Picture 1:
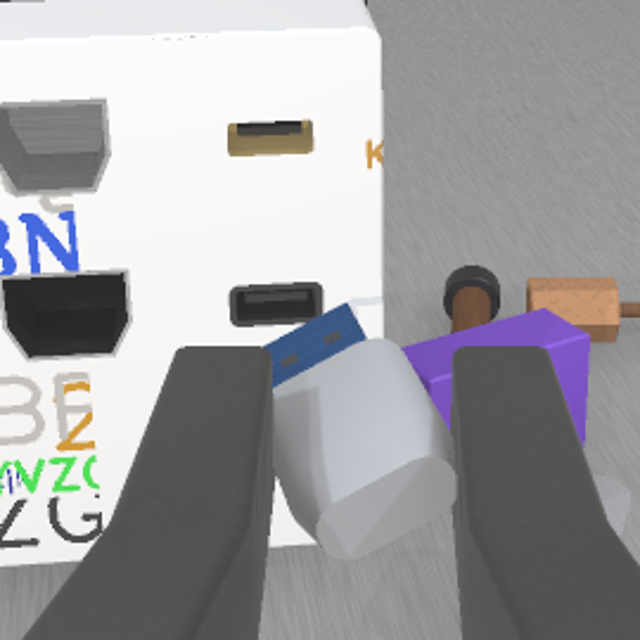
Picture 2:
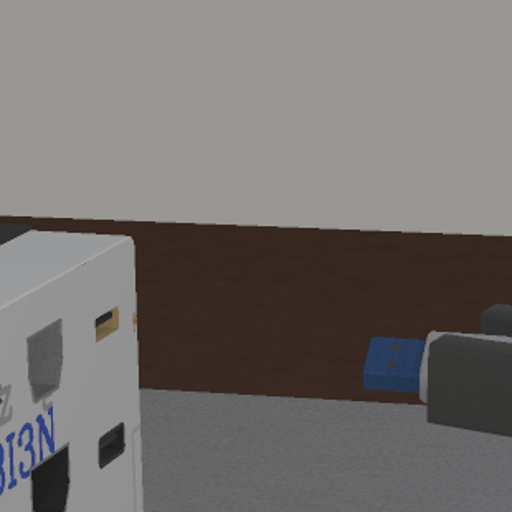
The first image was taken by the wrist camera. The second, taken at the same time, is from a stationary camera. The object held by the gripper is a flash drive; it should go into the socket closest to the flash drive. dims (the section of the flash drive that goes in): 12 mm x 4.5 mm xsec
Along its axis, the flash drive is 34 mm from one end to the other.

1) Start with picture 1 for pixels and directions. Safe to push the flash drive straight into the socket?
Not yet. Swing the flash drive's back end 8.2 degrees to the left and 3.4 degrees nearer to the camera, pivoting on its tip. Turn it 24.1 degrees clockwise, as seen from its back end. Shift the flash drive 1 mm to the left and 5 mm nearer to the camera. Then push it straight in.
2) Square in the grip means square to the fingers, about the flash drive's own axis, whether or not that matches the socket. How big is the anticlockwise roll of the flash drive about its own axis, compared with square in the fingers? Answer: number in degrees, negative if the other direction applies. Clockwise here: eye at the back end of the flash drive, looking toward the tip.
24.0
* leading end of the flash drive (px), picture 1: (307, 340)
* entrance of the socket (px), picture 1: (270, 138)
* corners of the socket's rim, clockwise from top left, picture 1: (226, 123), (313, 119), (313, 153), (228, 157)
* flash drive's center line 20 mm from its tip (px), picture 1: (351, 431)
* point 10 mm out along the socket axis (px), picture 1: (274, 160)
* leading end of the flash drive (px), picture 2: (367, 362)
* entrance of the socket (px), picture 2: (107, 324)
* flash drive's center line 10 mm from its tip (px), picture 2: (415, 365)
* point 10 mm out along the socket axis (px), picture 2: (150, 326)
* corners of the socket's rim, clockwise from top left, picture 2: (95, 319), (118, 305), (119, 328), (95, 343)
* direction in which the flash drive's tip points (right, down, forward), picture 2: [-0.98, -0.06, 0.19]
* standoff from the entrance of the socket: 58 mm
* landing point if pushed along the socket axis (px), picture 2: (109, 344)
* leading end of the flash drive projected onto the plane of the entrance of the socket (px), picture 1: (279, 168)
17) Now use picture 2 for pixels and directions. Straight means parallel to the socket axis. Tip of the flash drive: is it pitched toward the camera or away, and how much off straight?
Toward, 8.9°
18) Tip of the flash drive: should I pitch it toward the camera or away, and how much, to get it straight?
Away, 8.9°
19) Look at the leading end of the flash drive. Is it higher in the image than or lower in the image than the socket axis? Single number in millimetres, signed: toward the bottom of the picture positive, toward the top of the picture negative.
4
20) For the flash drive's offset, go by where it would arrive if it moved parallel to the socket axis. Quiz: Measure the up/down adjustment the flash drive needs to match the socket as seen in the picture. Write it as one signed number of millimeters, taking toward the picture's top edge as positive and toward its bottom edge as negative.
+4 mm
